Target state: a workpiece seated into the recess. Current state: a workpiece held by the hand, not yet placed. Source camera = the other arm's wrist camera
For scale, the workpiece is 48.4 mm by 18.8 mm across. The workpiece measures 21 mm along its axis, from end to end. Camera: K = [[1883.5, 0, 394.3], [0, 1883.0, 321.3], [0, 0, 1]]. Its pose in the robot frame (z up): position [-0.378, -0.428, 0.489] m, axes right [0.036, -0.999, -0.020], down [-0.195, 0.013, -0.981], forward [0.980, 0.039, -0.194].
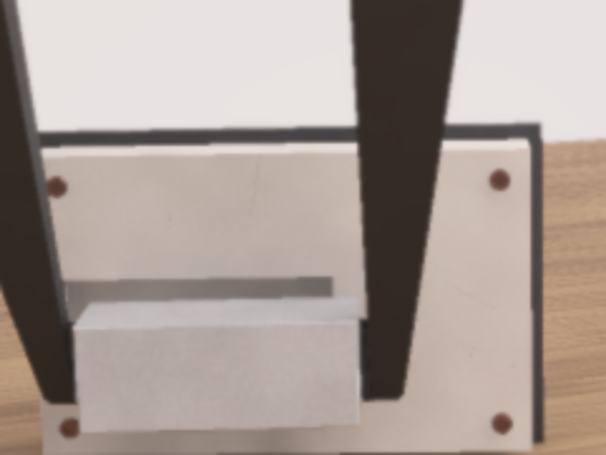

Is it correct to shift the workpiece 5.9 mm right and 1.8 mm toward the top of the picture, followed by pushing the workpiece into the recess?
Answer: No. That move goes the wrong way. Swing the workpiece's tail end 3° left, pivoting on its leading end. Move the workpiece 5.9 mm left and 1.8 mm toward the top of the picture. Then slide it straight in.
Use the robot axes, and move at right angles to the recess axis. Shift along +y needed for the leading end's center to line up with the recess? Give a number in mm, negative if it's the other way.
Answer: 5.8
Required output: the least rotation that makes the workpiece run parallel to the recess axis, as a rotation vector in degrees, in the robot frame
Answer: [0, 1, -3]
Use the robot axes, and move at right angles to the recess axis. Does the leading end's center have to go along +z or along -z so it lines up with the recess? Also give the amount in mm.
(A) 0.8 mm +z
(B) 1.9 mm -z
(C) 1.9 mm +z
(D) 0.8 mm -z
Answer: C
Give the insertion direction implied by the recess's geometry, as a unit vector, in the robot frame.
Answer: [1.00, 0.00, 0.00]
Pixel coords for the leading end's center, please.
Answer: (226,350)
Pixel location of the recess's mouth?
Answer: (198,333)
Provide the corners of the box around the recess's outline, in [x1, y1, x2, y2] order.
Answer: [60, 276, 336, 389]
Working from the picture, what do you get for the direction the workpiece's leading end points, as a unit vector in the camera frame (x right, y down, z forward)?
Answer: [-0.01, -0.21, 0.98]
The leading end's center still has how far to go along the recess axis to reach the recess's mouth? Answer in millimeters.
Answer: Can't tell exactly when looking along the axis: roughly 0 to 18 mm. A look from the side would settle it.
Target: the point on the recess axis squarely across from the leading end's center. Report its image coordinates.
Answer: (194,340)
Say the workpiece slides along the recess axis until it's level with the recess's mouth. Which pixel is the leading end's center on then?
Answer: (230,343)
